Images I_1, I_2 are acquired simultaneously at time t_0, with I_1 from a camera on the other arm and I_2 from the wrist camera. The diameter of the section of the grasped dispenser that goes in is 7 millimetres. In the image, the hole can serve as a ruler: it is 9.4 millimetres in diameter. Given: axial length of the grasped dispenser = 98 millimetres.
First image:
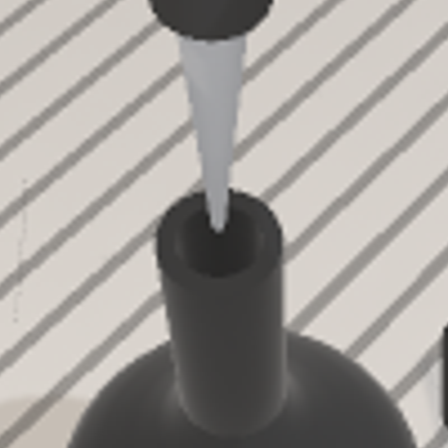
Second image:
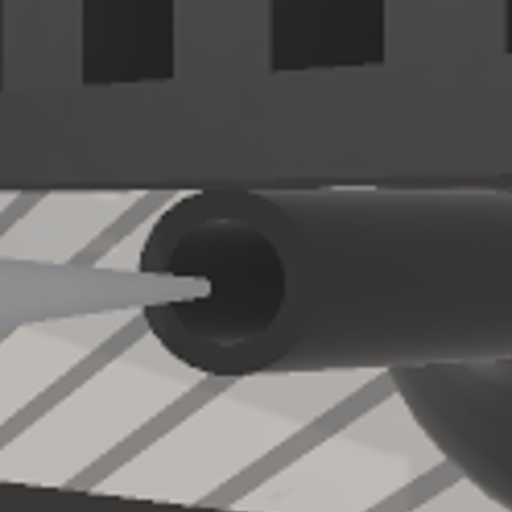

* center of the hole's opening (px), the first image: (219, 241)
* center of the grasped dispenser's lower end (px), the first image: (218, 225)
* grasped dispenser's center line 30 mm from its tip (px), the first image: (212, 32)
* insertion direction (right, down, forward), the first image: [-0.04, 0.46, 0.89]
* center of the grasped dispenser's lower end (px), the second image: (201, 287)
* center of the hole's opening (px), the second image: (223, 281)
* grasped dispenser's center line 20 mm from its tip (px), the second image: (14, 292)
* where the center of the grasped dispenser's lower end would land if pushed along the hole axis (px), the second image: (222, 287)
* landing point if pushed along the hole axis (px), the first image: (219, 237)

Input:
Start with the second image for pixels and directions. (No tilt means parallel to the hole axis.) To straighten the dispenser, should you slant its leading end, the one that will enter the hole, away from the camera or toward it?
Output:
away

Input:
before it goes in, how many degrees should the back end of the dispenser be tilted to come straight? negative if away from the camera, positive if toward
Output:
+2°

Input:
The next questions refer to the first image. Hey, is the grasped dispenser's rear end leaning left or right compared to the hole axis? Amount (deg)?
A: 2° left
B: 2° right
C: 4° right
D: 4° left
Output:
B

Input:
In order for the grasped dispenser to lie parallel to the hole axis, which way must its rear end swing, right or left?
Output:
left
